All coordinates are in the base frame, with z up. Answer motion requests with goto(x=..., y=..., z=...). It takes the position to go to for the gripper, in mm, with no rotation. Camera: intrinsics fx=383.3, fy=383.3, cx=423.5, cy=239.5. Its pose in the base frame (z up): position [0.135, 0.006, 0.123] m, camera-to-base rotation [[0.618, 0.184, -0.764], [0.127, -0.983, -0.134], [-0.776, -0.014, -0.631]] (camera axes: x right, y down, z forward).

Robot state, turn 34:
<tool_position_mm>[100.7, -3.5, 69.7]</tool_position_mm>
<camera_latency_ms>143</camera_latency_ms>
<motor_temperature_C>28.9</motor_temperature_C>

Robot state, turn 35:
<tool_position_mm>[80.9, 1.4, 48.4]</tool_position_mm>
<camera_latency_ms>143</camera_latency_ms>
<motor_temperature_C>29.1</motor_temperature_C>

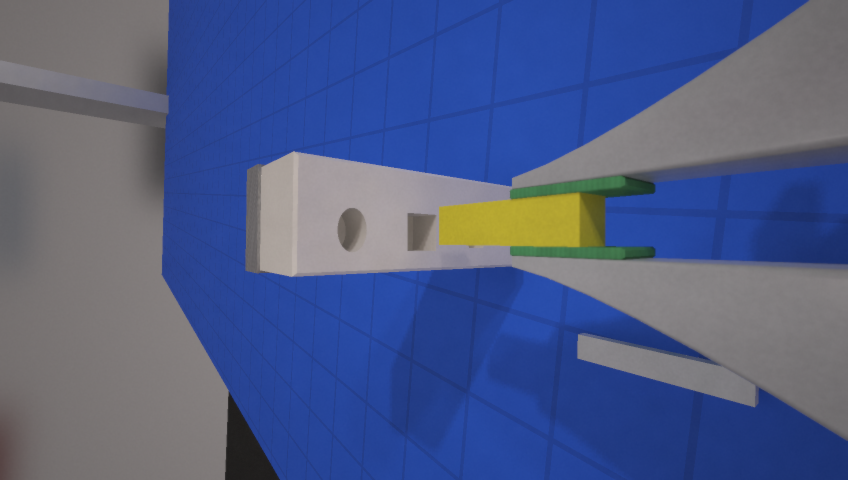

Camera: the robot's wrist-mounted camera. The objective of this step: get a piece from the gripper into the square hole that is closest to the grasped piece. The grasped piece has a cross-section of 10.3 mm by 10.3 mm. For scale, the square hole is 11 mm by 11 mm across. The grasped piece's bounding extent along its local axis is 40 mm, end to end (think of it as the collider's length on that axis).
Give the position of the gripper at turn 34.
[100.7, -3.5, 69.7]

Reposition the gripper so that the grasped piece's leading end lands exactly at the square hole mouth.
goto(x=70.9, y=-2.1, z=50.8)

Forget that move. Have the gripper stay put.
goto(x=80.9, y=1.4, z=48.4)
